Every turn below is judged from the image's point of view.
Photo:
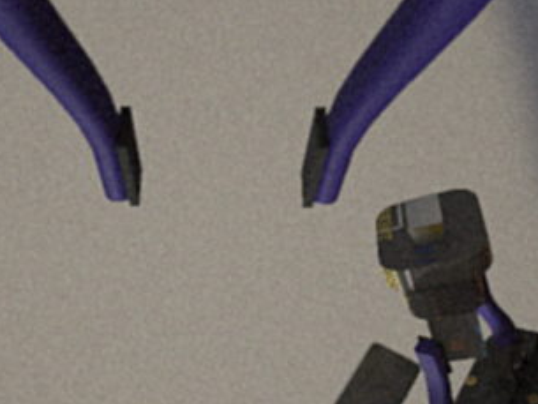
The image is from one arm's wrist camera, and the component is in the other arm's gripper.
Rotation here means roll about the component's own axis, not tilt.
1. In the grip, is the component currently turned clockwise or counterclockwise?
counterclockwise
